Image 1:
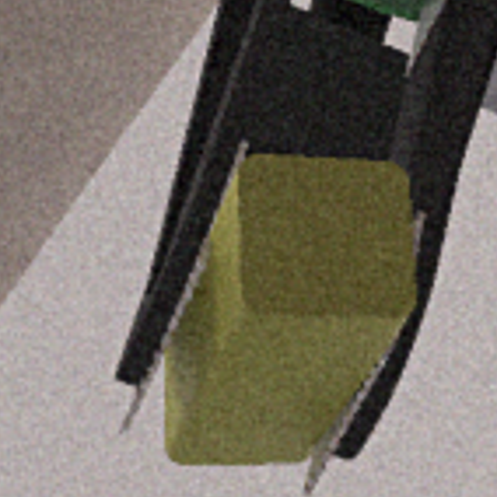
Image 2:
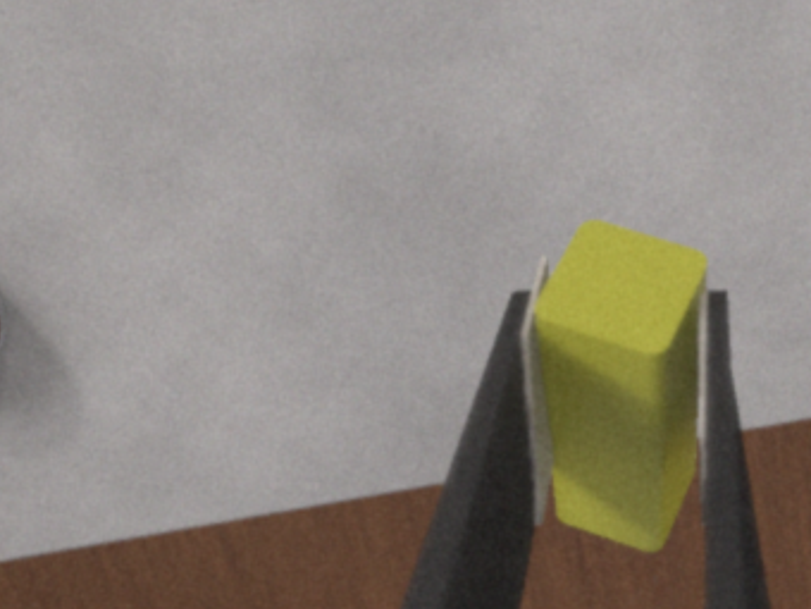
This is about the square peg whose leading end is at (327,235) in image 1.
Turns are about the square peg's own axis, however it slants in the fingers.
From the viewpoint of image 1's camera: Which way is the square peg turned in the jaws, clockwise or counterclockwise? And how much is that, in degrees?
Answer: Counterclockwise, 20 deg
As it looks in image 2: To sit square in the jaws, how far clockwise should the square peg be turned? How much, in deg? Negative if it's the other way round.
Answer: -20
